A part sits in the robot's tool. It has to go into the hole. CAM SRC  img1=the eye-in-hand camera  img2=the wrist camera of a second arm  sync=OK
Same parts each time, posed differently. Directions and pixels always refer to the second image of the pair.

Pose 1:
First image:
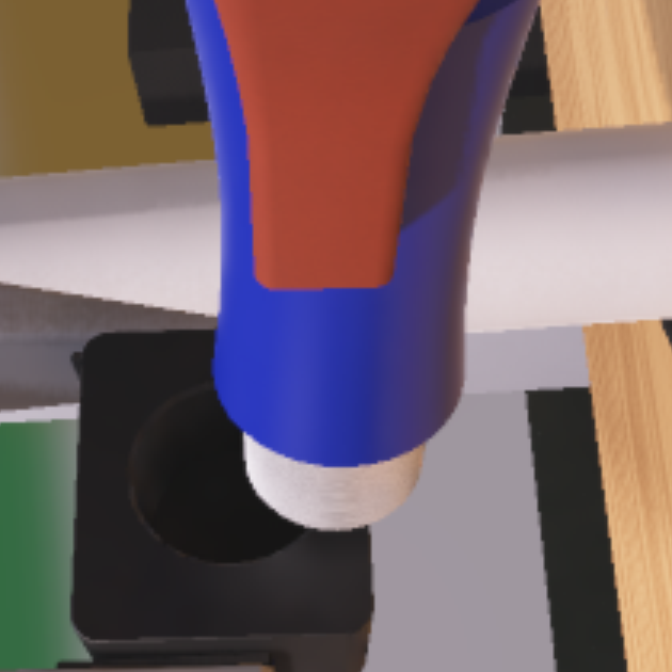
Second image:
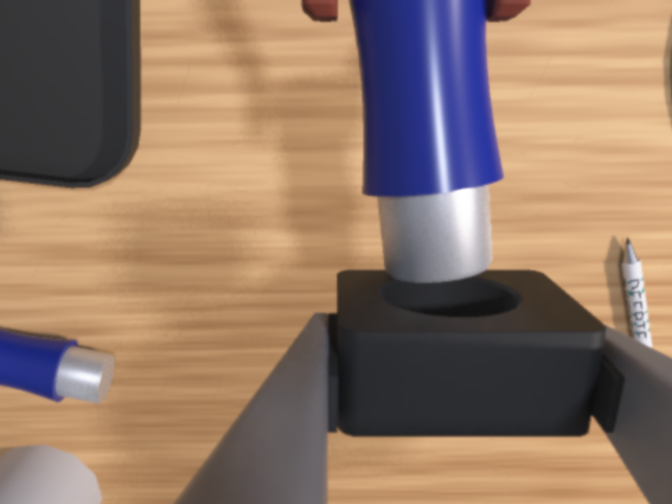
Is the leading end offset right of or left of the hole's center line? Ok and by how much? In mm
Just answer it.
3 mm left
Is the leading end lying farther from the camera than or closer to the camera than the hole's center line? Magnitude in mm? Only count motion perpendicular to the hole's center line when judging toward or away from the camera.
15 mm farther
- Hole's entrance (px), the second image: [449, 293]

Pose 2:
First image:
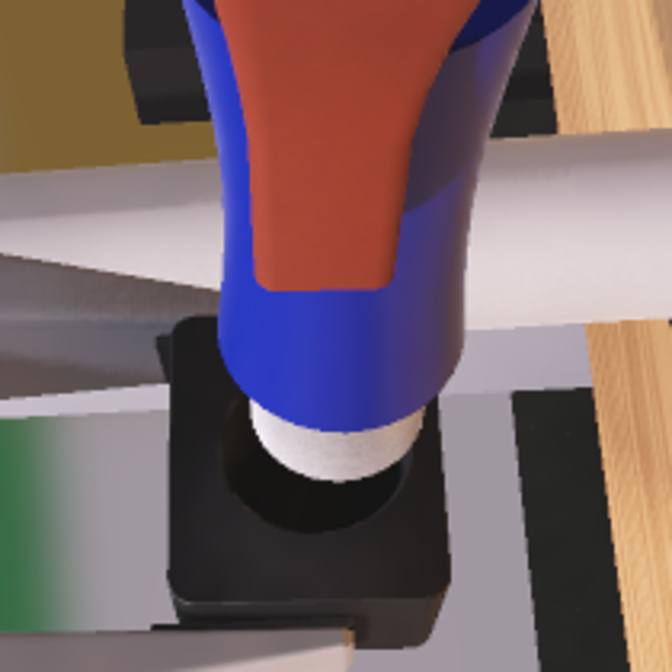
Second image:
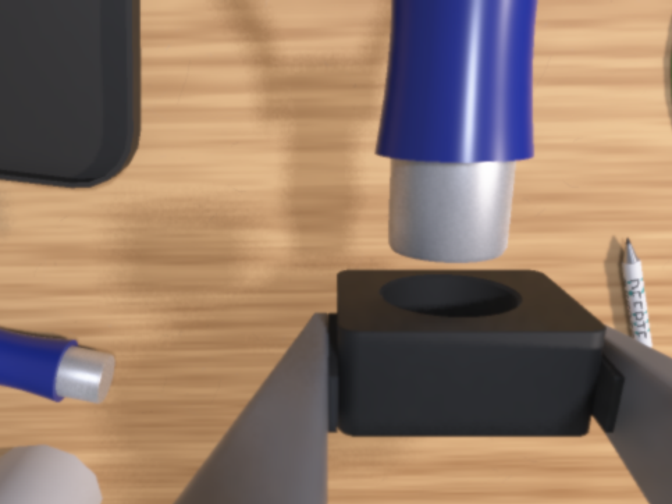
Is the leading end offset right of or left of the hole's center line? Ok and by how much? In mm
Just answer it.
1 mm left
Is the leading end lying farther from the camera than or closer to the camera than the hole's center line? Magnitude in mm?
3 mm farther
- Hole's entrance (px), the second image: [449, 293]

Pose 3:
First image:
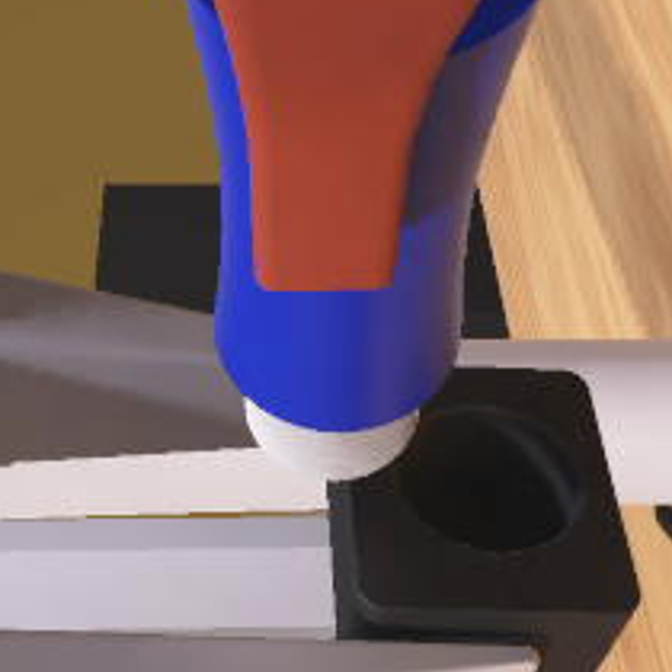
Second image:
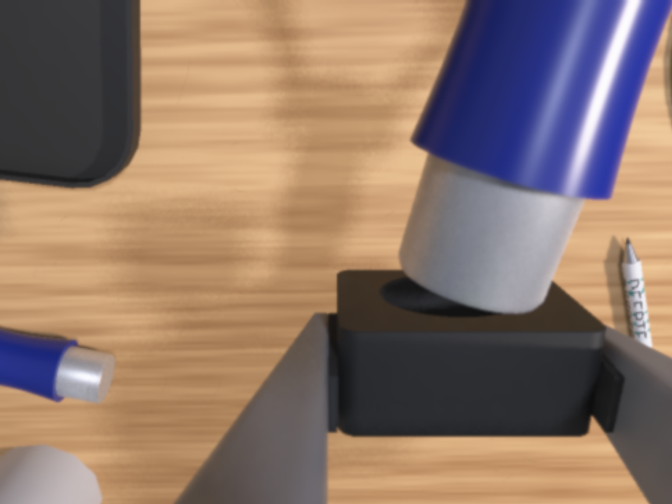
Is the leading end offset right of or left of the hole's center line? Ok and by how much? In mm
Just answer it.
3 mm right
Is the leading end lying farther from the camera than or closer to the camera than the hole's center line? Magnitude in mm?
27 mm closer
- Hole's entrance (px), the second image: [449, 293]

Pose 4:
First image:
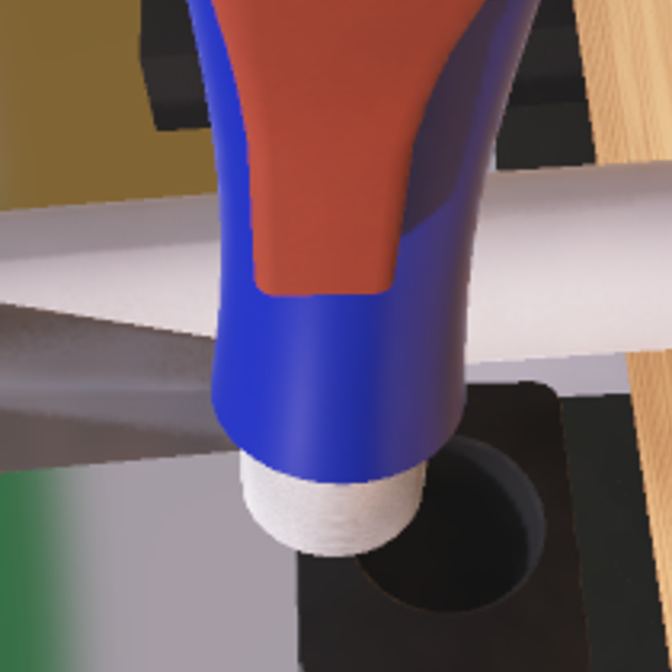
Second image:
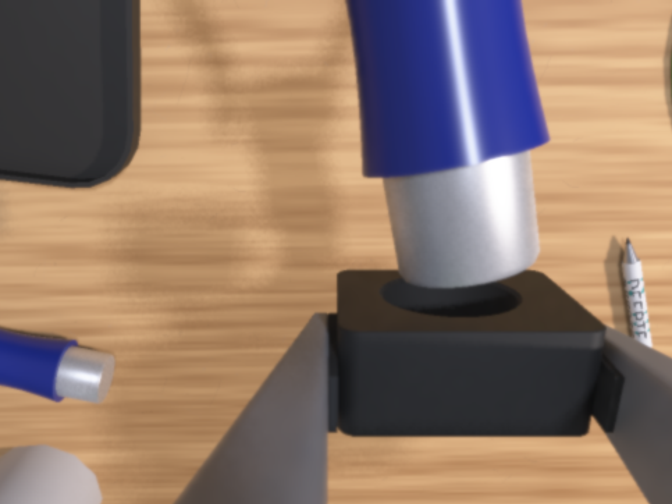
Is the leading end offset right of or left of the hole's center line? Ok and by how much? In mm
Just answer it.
3 mm right
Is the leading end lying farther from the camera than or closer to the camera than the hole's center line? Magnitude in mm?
18 mm closer
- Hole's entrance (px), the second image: [449, 293]

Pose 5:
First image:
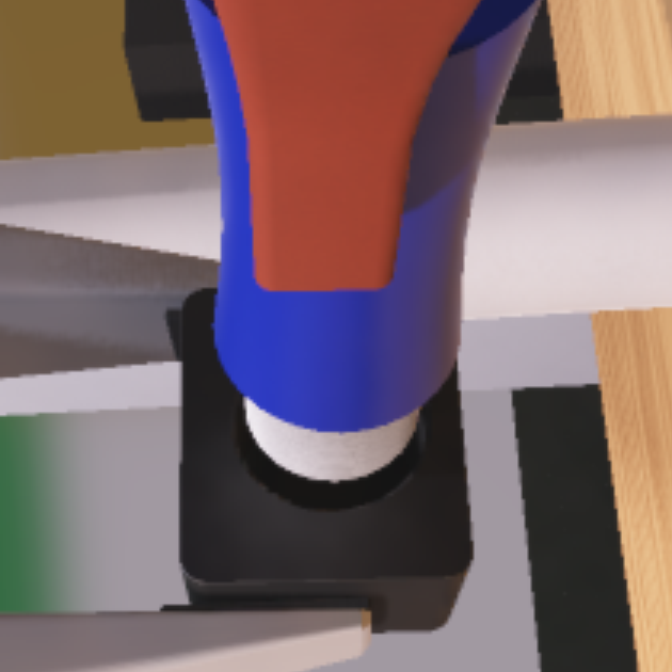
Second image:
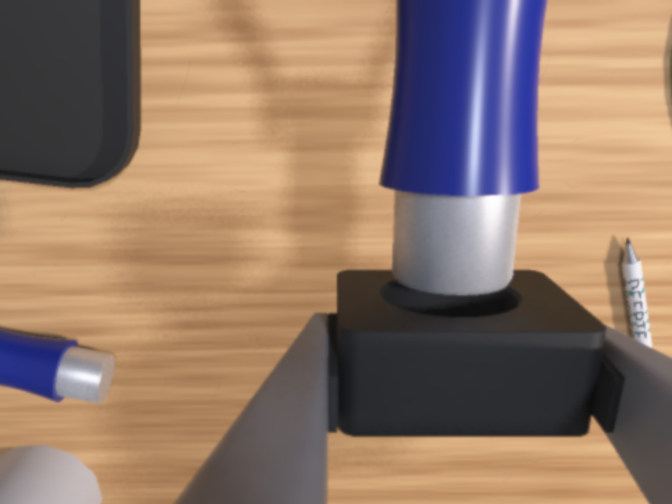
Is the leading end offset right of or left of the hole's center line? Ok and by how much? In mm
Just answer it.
0 mm
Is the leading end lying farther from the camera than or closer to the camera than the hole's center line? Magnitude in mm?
0 mm
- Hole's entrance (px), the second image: [449, 293]
